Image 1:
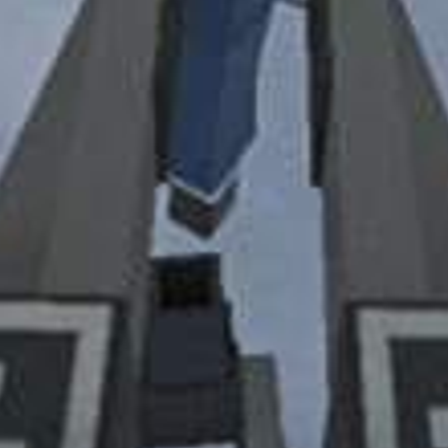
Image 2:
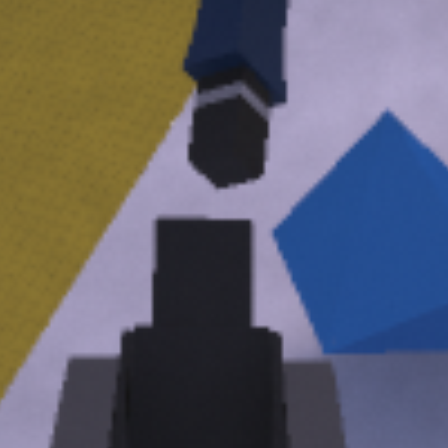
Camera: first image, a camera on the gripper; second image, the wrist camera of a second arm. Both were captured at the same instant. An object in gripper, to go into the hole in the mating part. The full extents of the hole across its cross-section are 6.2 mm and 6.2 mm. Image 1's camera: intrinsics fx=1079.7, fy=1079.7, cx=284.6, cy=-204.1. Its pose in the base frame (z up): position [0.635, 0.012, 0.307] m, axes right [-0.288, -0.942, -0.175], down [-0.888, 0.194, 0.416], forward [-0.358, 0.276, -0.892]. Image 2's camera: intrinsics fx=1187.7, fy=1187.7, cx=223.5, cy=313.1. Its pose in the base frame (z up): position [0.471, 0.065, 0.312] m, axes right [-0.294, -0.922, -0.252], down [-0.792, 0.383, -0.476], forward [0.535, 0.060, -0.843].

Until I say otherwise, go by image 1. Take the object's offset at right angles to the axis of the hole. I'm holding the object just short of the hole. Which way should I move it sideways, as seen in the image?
Left.
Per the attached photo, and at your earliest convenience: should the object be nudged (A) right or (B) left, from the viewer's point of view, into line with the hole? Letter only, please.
B
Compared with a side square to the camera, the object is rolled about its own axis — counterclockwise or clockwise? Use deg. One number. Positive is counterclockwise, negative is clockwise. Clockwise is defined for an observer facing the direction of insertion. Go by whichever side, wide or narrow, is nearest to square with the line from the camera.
-27
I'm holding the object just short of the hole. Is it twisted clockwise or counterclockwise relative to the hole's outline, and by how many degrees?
Clockwise, 34 degrees.
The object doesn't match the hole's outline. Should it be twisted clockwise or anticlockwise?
anticlockwise
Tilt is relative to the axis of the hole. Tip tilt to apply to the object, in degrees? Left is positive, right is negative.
-5°
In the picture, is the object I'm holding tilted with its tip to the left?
Yes
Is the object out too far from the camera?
Yes
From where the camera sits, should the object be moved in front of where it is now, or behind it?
in front
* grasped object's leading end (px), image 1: (200, 217)
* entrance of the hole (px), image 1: (184, 285)
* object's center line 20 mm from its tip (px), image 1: (214, 94)
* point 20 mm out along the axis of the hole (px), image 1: (182, 170)
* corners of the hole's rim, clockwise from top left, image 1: (158, 264), (209, 261), (211, 307), (158, 310)
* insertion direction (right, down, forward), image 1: [-0.03, 0.86, 0.50]
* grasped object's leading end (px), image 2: (225, 173)
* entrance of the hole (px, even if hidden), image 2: (204, 239)
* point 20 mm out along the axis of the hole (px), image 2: (208, 71)
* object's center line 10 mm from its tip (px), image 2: (234, 93)
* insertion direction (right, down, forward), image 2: [-0.01, 0.91, -0.41]
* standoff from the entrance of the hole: 9 mm
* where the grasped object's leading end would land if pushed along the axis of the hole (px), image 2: (223, 251)
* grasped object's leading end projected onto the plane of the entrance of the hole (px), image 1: (200, 266)
